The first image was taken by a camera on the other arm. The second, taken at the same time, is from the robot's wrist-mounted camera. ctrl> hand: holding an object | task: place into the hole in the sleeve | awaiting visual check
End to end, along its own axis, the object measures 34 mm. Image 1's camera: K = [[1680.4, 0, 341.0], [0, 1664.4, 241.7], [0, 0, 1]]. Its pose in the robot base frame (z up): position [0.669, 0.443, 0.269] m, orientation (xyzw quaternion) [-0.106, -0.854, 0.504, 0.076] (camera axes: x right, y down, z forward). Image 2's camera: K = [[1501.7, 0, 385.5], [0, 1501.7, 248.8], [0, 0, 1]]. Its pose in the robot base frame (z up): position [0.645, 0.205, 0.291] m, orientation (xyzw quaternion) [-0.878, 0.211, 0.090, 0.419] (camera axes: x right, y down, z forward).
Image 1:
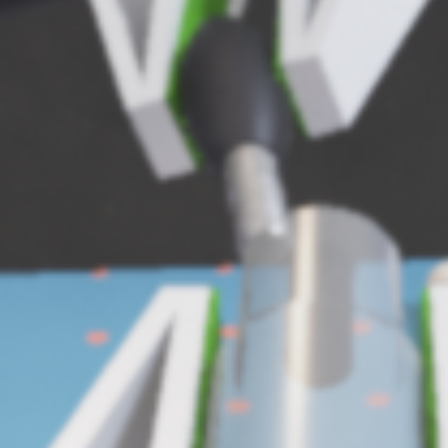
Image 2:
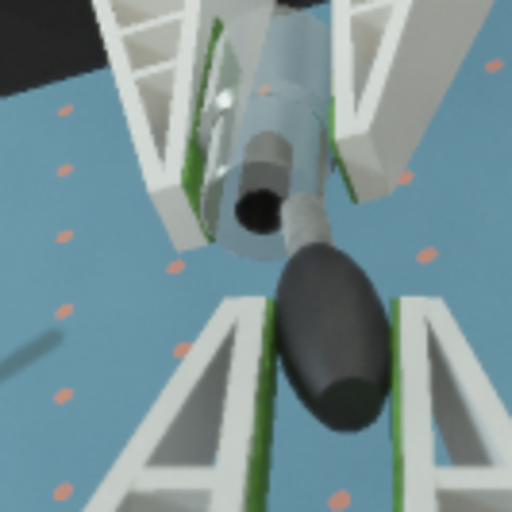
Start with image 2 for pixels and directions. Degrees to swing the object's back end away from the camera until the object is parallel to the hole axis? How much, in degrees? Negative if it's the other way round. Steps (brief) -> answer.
Leading end at (301, 209)
30 mm back along its center line: (342, 376)
If it were straight, that would be at (287, 402)
The difference has a component of 27.6 px closer to the camera
At about 9.35 px/mm, that's 27.6 / 9.35 = 3.0 mm
Its back end leans asin(3.0 / 30) = 6° that way, so its leading end points farther from the camera
Final answer: 6
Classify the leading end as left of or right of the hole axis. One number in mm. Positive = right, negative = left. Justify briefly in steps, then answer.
Leading end at (301, 209), hole at (261, 212)
Gap along the axis ≈ 2.1 mm
Pushed straight in, it lands at (302, 197)
Its miss has a component of 39.2 px right
Scale that way ≈ 9.88 px/mm
Offset = 39.2 / 9.88 = 4.0 mm
Final answer: 4.0
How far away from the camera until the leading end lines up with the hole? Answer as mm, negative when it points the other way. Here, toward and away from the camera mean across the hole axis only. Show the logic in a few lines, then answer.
Image 2: leading end at (301, 209), hole at (261, 212)
Image 1: leading end at (267, 249), hole at (321, 268)
Let g be the gap along the axis, d the offset away from image 2's camera, and s the offset to the right in image 2
s ≈ 4.0 mm
In image 2 it looks -0.8 mm out along the axis: 0.54 g + 0.84 d - 0.02 s = -0.8
In image 1 it looks 1.4 mm out along the axis: 0.6 g - 0.71 d - 0.36 s = 1.4
Solving: g = 2.1 mm, d = -2.2 mm
Final answer: 2.2
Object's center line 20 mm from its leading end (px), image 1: (238, 117)
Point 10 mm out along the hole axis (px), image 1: (323, 198)
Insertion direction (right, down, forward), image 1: [-0.01, 0.59, -0.81]
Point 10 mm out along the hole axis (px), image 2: (255, 268)
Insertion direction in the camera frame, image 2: [-0.01, -0.56, 0.83]
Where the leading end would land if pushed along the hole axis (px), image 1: (265, 264)
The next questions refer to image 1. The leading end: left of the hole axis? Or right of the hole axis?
Left
